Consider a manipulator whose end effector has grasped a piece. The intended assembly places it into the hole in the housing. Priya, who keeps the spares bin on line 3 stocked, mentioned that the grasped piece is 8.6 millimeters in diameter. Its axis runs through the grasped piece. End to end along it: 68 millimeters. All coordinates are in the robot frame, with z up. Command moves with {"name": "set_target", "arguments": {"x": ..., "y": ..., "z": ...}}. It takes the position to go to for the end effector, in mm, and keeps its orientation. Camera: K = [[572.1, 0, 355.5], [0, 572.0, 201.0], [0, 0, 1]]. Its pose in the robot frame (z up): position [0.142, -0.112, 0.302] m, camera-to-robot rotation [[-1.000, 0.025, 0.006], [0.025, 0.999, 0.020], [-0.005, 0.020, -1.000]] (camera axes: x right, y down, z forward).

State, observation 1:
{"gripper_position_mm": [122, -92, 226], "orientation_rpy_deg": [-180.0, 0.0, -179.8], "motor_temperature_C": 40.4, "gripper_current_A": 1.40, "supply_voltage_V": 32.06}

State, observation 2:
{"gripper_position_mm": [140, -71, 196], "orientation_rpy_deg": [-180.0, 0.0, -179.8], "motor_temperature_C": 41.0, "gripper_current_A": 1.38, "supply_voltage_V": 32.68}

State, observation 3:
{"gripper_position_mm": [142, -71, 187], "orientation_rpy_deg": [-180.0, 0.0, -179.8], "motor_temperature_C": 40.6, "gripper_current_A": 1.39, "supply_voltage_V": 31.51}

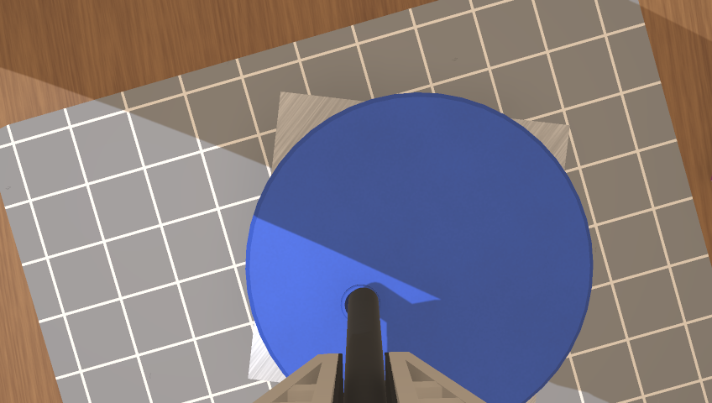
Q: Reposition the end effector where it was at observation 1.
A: {"name": "set_target", "arguments": {"x": 122, "y": -92, "z": 226}}
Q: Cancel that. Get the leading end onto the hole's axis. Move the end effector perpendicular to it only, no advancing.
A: {"name": "set_target", "arguments": {"x": 143, "y": -68, "z": 187}}
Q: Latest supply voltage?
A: 31.51 V
